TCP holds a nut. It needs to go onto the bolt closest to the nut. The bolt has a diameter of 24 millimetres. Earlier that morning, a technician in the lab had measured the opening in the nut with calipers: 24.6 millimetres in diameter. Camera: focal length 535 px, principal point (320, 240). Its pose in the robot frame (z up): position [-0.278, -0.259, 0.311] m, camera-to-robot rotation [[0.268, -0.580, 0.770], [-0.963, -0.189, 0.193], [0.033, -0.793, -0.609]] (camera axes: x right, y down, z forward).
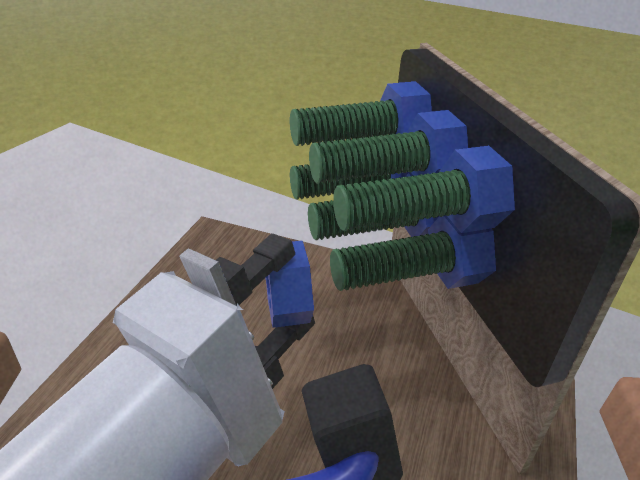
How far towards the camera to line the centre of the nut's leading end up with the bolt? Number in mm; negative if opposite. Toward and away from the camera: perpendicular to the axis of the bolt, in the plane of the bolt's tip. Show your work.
Leading end at (306, 281), bolt at (335, 270)
Gap along the axis ≈ 17.9 mm
Pushed straight on, it lands at (338, 276)
Its miss has a component of 1.9 px nearer to the camera
Scale that way ≈ 0.49 px/mm
Offset = 1.9 / 0.49 = 3.9 mm
So: -3.9
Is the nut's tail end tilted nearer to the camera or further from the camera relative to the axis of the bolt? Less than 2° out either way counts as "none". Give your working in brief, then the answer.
If it were straight, the nut would be seen about 78° from end-on
It's seen about 83° from end-on
Its tail end leans 83 - 78 = 5° further from the camera, so its leading end points nearer to the camera
So: further
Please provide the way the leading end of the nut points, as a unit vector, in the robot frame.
[0.45, -0.90, 0.02]
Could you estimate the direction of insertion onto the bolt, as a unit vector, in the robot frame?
[0.53, -0.85, 0.00]
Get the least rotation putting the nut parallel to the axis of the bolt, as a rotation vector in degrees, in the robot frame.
[1, 1, 6]
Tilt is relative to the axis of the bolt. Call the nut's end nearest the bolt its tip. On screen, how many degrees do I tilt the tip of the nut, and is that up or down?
3°, up
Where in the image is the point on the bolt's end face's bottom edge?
(339, 290)
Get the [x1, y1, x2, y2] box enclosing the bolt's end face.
[329, 250, 342, 289]
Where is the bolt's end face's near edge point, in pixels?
(341, 269)
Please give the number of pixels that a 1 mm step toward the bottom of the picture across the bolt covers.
1.8
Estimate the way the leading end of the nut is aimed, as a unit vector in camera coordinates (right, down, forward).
[0.98, -0.11, 0.16]
